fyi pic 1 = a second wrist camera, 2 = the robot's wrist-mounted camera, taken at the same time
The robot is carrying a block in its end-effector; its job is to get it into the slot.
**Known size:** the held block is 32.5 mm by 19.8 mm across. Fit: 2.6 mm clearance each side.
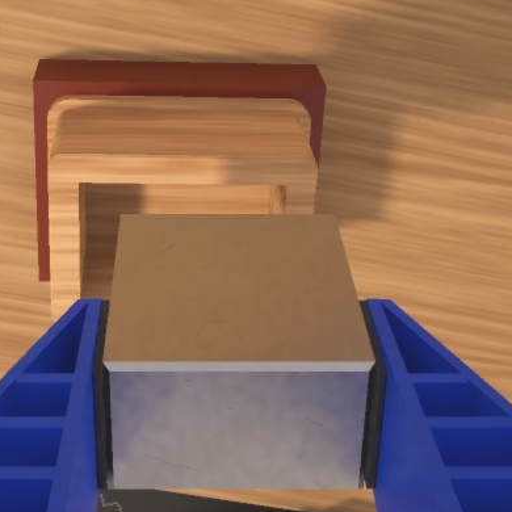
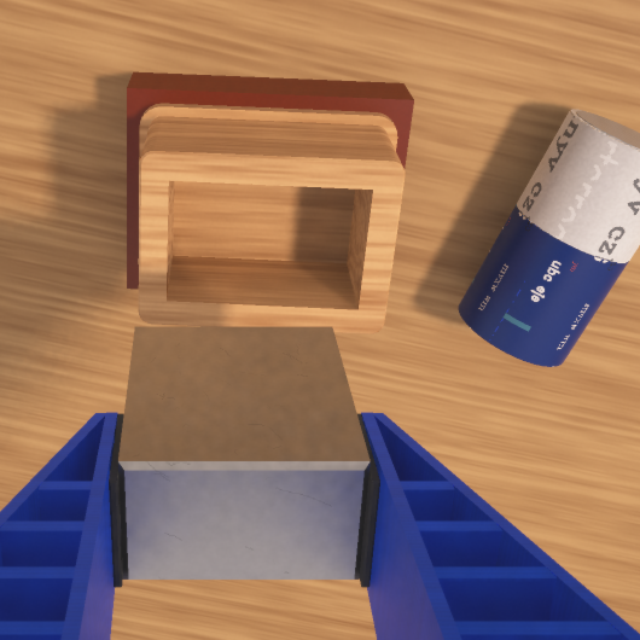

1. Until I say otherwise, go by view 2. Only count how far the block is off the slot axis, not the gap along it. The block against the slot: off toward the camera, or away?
away

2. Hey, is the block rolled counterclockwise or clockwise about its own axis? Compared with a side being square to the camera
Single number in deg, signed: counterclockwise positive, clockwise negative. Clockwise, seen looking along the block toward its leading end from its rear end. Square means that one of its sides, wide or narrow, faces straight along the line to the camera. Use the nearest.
-4

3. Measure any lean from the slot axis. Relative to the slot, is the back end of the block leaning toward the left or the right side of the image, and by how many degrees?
Toward the right side, 2 degrees

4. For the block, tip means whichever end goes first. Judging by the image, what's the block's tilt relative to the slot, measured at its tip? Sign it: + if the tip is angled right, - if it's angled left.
-2°

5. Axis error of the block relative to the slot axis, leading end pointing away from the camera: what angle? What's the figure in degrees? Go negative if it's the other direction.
1

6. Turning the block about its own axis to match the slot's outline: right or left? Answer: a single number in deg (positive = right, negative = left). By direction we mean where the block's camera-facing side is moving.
2

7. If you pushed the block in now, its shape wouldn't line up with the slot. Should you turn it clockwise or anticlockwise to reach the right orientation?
Turn it clockwise.
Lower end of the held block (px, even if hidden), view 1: (226, 267)
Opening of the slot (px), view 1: (181, 245)
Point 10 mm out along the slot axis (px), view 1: (183, 272)
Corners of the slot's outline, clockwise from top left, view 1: (78, 182), (286, 185), (277, 303), (80, 302)
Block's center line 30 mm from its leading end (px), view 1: (234, 386)
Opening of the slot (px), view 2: (266, 247)
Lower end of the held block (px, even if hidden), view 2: (232, 376)
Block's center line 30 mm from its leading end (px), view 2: (240, 484)
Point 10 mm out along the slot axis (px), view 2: (267, 269)
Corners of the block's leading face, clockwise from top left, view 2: (140, 328), (326, 328), (320, 421), (143, 421)
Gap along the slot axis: 28.4 mm
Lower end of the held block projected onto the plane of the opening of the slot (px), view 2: (232, 299)
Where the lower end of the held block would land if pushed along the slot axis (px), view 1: (215, 189)
